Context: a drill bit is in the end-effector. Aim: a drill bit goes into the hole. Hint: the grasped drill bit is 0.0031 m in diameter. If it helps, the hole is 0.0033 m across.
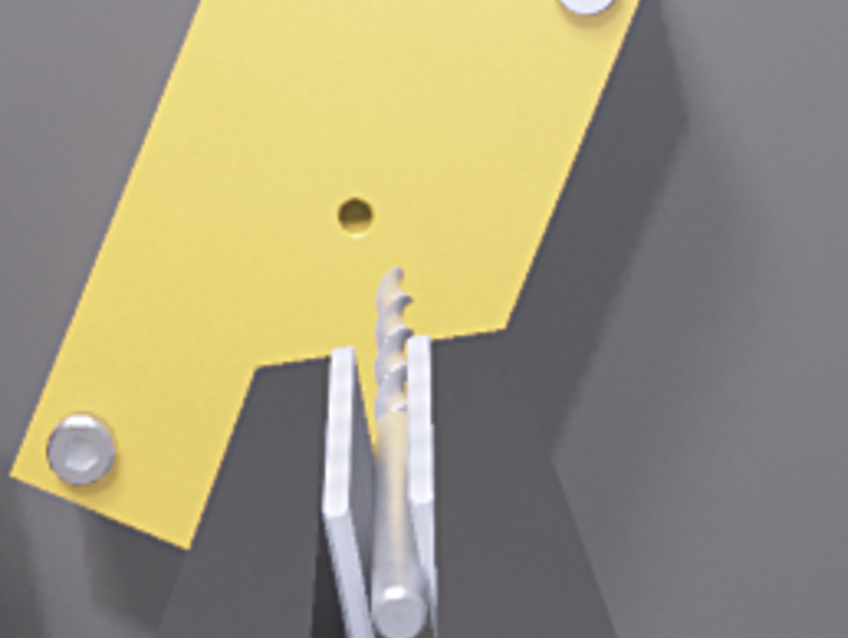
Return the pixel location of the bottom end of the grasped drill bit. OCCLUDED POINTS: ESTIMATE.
(394, 283)

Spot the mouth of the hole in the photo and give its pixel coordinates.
(355, 217)

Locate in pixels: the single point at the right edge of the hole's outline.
(372, 220)

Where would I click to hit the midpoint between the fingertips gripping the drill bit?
(398, 435)

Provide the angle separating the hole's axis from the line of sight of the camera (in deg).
17°

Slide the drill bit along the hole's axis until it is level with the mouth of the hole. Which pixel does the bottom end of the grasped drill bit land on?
(403, 208)

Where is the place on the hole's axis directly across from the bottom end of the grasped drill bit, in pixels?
(340, 293)

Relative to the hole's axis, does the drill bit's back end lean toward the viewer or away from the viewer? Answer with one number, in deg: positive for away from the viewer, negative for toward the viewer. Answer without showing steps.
-1

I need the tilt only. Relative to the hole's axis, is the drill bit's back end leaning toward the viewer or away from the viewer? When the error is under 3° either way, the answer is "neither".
neither

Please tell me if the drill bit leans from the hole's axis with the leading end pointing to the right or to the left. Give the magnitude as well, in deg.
left, 2°

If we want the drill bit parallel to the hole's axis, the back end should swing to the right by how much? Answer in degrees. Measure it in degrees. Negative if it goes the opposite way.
-2

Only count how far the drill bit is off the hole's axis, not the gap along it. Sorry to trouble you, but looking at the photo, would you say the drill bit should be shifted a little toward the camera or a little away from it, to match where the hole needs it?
away
